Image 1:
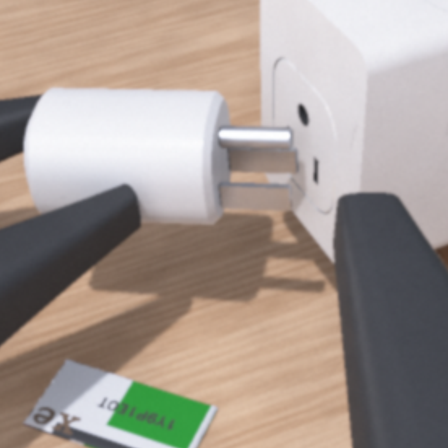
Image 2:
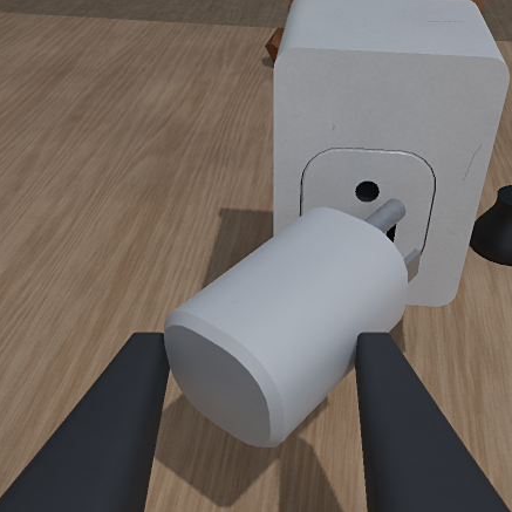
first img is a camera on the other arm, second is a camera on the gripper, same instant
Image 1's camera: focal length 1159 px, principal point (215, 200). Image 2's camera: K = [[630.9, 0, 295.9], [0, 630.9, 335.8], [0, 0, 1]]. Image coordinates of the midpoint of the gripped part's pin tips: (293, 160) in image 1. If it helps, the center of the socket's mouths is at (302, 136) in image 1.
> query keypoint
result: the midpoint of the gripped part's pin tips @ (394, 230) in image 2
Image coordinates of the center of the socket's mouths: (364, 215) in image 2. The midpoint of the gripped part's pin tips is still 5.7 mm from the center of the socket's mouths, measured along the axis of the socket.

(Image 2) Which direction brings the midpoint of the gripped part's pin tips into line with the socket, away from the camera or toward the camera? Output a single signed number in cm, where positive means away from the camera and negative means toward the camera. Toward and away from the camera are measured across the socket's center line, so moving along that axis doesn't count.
-0.1

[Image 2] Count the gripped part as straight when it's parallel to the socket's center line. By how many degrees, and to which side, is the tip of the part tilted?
34° to the right

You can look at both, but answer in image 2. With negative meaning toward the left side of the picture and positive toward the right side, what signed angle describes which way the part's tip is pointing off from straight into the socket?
+34°

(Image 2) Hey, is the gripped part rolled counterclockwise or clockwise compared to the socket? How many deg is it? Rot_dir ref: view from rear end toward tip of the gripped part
Counterclockwise, 1 degree

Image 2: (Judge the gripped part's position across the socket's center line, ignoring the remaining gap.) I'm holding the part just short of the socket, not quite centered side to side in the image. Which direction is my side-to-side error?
Rightward.

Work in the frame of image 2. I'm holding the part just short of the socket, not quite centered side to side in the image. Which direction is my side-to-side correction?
Leftward.
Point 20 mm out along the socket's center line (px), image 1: (220, 162)
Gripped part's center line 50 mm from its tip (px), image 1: (70, 153)
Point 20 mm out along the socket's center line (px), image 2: (365, 267)
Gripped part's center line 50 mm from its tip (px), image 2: (240, 366)
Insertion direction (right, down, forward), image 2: [0.07, -0.67, 0.74]
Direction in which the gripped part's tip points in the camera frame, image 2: [0.62, -0.56, 0.55]
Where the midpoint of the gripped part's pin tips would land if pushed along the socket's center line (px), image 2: (393, 216)
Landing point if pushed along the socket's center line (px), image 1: (316, 152)

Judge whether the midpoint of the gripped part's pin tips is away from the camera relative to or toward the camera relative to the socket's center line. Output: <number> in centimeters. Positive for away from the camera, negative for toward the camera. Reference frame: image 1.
-0.5

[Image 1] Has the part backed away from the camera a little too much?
No
